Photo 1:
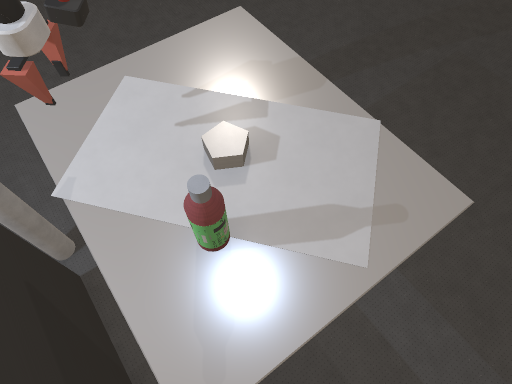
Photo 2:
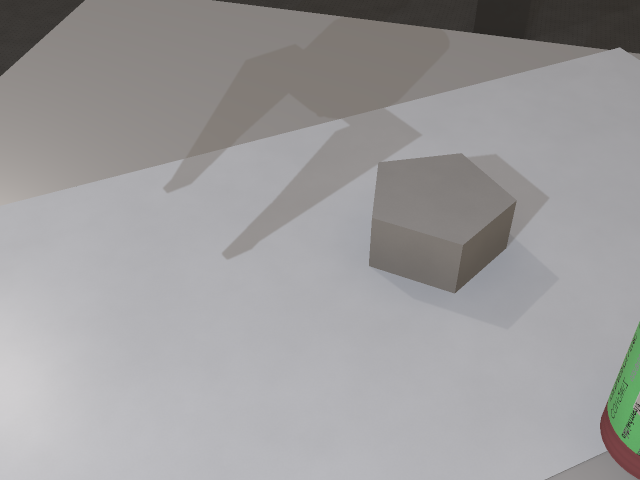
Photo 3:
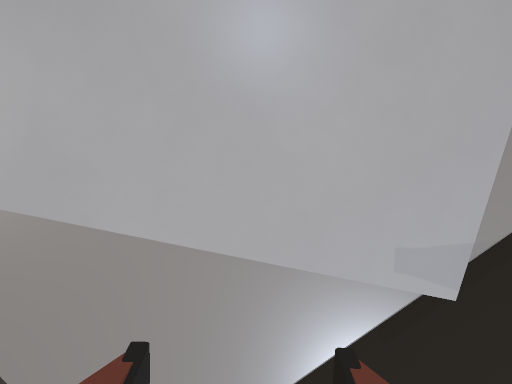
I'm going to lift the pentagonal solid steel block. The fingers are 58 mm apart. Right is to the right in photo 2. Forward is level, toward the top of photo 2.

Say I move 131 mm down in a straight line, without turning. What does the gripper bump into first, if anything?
The table
